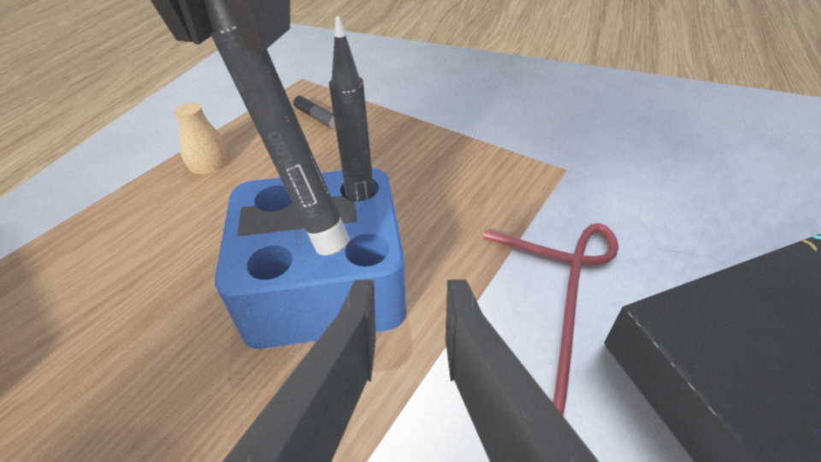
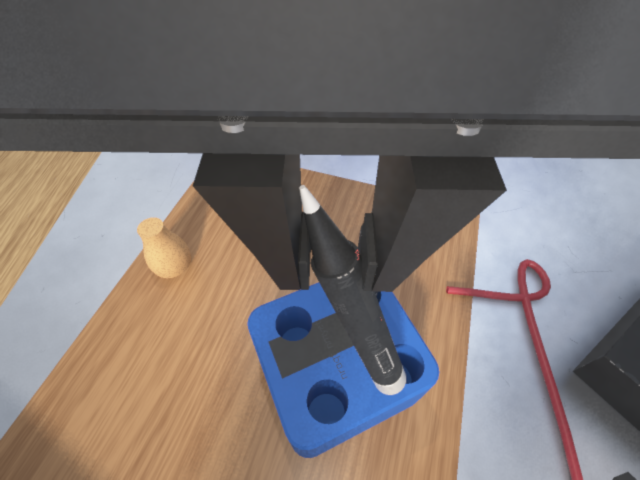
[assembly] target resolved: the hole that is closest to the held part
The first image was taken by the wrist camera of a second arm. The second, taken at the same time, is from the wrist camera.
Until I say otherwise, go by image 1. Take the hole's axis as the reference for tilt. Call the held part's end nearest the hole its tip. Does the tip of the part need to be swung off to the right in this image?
No.

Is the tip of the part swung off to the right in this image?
Yes.

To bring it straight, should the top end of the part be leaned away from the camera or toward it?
Lean it 16 degrees toward the camera.

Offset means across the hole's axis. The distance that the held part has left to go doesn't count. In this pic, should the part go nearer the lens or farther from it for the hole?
Farther

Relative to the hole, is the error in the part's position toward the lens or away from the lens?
Toward the lens

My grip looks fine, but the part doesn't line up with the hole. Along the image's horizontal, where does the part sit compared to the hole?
To the left of it.

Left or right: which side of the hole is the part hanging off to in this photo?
left
